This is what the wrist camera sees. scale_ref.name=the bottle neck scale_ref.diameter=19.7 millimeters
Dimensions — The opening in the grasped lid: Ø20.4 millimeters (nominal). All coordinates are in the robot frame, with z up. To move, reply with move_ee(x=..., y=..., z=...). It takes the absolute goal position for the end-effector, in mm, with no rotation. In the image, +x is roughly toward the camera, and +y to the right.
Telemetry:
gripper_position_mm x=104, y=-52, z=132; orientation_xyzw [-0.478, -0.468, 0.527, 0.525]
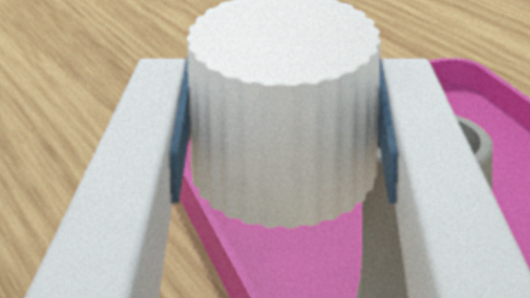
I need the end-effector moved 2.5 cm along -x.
move_ee(x=79, y=-52, z=132)
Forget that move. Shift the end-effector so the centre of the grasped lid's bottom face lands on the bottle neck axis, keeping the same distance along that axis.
move_ee(x=94, y=-30, z=132)
